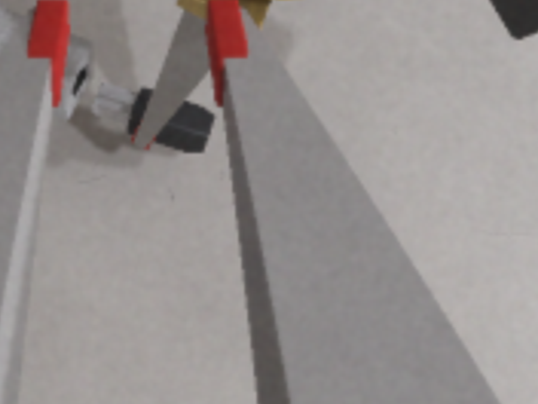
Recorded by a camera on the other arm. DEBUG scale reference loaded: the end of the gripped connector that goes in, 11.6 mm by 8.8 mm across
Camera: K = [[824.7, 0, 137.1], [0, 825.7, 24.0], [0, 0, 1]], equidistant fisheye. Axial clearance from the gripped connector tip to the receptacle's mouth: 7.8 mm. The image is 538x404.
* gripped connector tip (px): (97, 97)
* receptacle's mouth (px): (80, 81)
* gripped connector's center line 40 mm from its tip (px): (194, 129)
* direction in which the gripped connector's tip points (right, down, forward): [-0.95, -0.31, 0.10]
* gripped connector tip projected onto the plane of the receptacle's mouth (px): (80, 90)

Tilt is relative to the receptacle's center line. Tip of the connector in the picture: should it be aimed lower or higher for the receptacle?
higher

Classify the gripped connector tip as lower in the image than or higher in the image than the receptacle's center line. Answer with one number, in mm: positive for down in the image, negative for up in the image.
+3

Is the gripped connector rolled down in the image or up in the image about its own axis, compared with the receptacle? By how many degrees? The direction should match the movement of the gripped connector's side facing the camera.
Hard to tell from this view: somewhere between 21° up and 27° down. A closer look or another angle would help.

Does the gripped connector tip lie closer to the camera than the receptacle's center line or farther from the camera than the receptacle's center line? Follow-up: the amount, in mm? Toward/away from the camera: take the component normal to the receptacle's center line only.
Can't tell exactly from this view: somewhere between 8 mm closer and 9 mm farther. A closer look or another angle would help.
